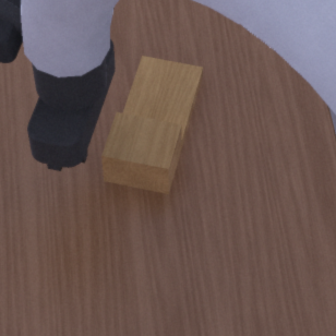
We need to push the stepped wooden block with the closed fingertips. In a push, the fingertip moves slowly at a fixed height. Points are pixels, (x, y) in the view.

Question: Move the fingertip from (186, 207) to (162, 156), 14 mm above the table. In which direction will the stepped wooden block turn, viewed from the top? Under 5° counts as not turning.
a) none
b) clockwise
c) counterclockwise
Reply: b
